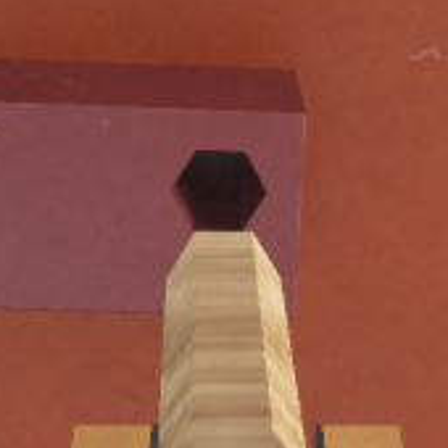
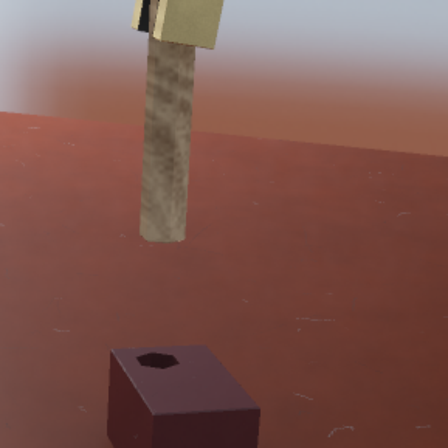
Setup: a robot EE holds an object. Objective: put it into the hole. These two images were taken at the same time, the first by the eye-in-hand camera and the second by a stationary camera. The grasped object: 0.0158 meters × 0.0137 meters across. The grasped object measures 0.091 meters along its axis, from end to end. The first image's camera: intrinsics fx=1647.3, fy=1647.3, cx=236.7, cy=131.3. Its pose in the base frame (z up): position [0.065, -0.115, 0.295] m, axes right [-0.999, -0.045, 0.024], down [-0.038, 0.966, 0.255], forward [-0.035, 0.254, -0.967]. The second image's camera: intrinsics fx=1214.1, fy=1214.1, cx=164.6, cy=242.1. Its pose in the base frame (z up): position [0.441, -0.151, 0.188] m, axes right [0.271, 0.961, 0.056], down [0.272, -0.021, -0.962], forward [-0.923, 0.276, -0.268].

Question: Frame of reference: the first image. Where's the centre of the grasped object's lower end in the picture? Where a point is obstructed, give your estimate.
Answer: (223, 278)
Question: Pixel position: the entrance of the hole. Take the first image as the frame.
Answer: (218, 191)
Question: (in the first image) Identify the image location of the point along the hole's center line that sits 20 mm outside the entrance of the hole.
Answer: (220, 228)
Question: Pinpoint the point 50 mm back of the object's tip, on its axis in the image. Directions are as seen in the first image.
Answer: (230, 430)
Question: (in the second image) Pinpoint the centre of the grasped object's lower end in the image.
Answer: (162, 237)
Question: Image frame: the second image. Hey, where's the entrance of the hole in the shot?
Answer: (157, 360)
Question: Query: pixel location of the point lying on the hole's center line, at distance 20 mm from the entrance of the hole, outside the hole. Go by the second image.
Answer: (160, 306)
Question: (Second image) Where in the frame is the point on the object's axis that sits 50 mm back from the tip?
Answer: (169, 91)
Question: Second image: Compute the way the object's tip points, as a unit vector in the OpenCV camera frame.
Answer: [-0.05, 0.96, 0.27]
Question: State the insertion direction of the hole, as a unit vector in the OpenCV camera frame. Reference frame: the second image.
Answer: [-0.06, 0.96, 0.27]
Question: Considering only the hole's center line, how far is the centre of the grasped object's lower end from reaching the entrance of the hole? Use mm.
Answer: 44.8 mm
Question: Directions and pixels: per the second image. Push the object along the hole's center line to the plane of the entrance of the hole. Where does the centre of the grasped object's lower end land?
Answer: (155, 360)
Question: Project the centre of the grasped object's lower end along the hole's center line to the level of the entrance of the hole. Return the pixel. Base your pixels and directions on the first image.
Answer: (219, 185)
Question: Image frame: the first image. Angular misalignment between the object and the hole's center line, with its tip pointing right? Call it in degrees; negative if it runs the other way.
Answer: 0
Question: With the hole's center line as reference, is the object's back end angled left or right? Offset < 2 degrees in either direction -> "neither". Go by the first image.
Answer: neither
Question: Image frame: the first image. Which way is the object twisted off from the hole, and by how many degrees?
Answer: Counterclockwise, 3°
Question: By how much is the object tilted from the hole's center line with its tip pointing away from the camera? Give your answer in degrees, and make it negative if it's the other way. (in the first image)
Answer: 0
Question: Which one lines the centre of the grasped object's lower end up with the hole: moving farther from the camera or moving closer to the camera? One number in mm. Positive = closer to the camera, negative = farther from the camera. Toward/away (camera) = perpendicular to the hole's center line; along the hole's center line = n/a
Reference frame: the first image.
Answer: -1.0
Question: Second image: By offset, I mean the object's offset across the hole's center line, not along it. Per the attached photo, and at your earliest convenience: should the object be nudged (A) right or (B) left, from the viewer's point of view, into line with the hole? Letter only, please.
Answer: A
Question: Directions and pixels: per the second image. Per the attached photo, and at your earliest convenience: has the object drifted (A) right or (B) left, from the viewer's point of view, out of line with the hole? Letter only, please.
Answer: B
